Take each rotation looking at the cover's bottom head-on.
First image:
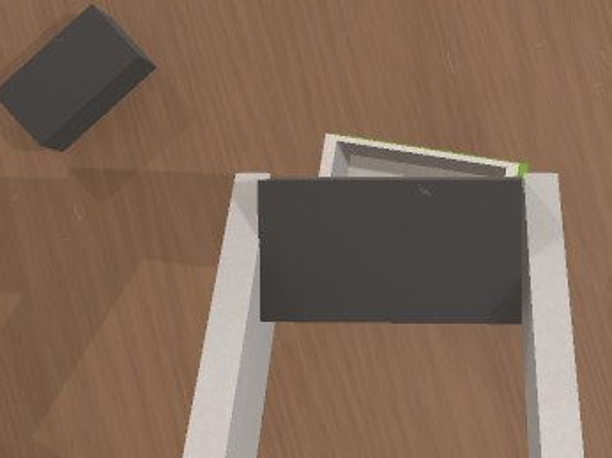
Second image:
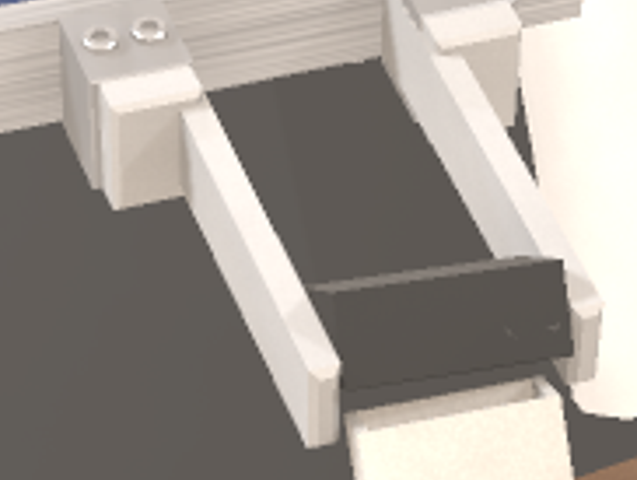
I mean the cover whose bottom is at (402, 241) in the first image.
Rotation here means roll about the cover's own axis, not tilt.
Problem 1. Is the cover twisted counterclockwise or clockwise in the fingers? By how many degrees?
0.3 degrees clockwise
